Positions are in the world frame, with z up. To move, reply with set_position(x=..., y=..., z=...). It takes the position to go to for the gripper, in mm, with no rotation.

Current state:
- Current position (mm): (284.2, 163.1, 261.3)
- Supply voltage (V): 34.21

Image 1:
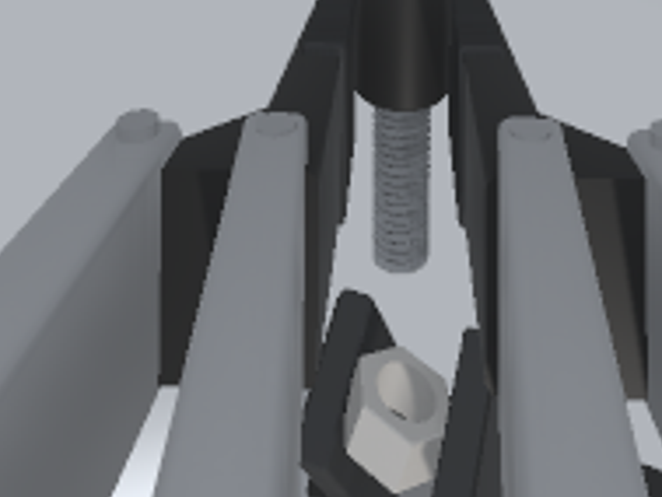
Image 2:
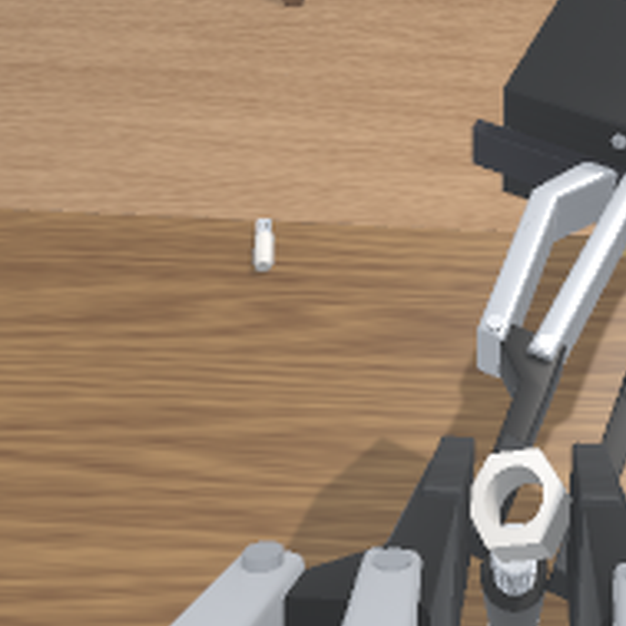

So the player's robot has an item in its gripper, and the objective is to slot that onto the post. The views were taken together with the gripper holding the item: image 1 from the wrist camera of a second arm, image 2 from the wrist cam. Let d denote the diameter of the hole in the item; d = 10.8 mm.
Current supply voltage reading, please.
34.21 V
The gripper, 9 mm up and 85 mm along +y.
set_position(x=284.2, y=248.1, z=270.3)
